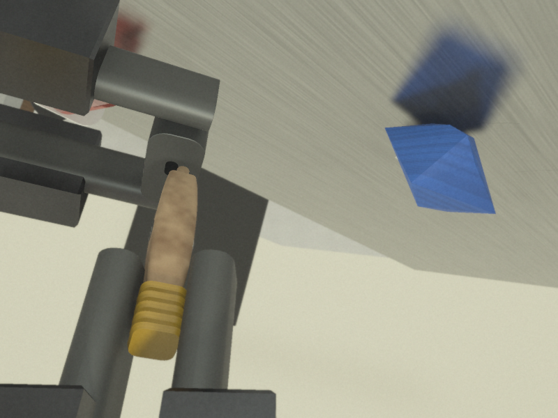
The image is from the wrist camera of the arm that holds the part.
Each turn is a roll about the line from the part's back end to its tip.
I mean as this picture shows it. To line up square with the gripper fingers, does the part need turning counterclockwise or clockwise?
Counterclockwise

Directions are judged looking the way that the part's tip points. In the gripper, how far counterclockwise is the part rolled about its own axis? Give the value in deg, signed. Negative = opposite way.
-20

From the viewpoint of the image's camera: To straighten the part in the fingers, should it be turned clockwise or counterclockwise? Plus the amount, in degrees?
Counterclockwise, 20 deg

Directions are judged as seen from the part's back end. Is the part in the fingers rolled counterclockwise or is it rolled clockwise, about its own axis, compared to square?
Clockwise
